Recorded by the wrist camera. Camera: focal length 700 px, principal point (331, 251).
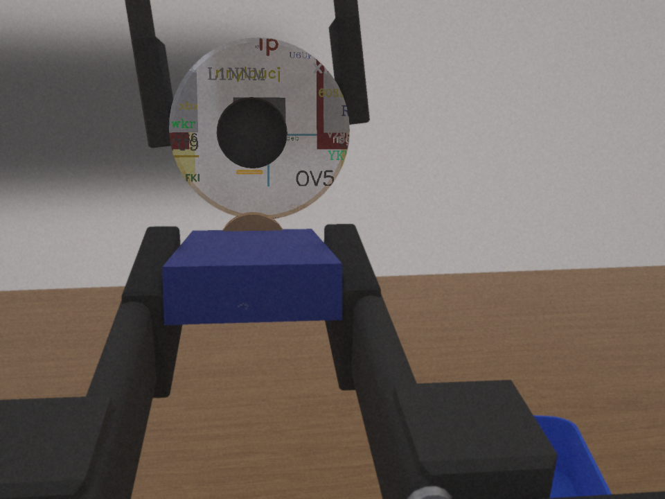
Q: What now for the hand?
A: Move the grasped component 29.0 mm toward the top of the picture. Then guide it straight in.
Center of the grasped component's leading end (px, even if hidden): (253, 245)
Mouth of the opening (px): (252, 133)
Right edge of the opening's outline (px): (287, 133)
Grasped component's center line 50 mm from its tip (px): (253, 278)
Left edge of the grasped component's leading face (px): (220, 246)
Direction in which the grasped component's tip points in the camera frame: [-0.11, -0.13, 0.99]

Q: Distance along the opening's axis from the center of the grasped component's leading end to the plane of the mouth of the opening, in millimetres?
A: Can't tell exactly when looking along the axis: roughly 14 to 35 mm. A look from the side would settle it.
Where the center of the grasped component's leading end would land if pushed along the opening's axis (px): (253, 236)
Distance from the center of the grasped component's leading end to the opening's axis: 29.0 mm
